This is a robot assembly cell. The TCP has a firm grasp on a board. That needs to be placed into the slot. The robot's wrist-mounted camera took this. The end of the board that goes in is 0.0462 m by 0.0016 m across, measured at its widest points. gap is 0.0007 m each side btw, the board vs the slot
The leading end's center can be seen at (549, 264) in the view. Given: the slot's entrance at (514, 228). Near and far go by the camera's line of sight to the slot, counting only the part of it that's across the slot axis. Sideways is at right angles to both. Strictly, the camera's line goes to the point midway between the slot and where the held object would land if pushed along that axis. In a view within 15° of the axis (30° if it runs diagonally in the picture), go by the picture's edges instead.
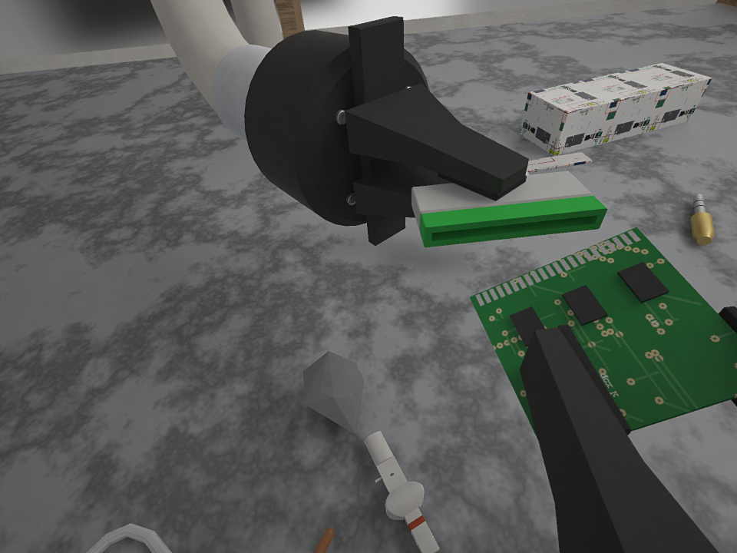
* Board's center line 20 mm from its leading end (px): (592, 327)
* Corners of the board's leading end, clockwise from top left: (470, 296), (634, 227), (633, 230), (471, 298)
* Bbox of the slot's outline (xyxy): [431, 215, 598, 241]
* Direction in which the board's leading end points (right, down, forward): [-0.24, -0.78, 0.58]
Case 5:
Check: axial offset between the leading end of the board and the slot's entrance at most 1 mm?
No
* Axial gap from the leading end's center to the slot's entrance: 10.8 mm
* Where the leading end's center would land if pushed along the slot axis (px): (533, 240)
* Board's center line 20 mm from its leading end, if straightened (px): (586, 320)
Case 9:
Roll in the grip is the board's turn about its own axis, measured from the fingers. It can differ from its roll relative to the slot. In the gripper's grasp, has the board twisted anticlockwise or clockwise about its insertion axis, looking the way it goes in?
Anticlockwise
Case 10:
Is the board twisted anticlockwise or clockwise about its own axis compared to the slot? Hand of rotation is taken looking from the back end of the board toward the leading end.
Anticlockwise
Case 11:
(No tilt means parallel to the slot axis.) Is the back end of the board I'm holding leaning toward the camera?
No.
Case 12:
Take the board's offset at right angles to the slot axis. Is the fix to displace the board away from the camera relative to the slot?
No
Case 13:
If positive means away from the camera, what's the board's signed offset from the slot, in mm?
+8.3 mm
